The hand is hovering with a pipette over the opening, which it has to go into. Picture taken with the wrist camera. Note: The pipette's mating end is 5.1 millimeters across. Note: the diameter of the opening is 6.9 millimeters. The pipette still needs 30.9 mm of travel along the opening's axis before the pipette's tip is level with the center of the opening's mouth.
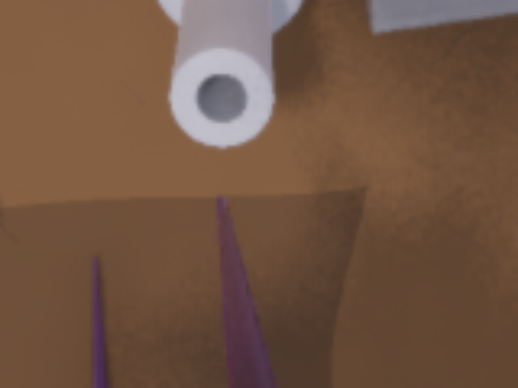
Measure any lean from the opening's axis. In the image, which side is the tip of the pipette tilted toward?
Left

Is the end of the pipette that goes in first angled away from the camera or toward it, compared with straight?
away

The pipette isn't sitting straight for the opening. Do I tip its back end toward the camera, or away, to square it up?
Away

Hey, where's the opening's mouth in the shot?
[221, 98]

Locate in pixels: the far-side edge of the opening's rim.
[220, 122]

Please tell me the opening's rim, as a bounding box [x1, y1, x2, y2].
[196, 73, 247, 122]

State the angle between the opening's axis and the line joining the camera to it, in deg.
22 degrees

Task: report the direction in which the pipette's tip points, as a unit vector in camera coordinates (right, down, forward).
[-0.10, -0.55, 0.83]

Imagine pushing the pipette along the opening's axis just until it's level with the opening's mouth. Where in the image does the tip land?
[226, 98]

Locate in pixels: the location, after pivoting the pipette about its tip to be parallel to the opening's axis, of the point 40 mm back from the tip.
[210, 384]
